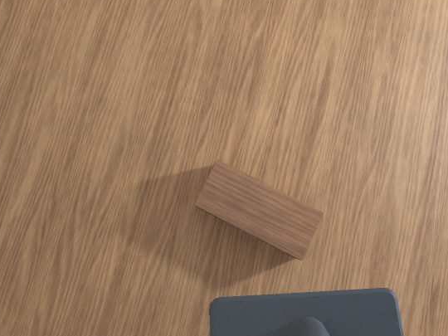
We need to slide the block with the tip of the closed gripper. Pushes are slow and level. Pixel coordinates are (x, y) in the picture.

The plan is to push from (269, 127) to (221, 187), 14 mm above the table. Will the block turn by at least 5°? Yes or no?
Yes
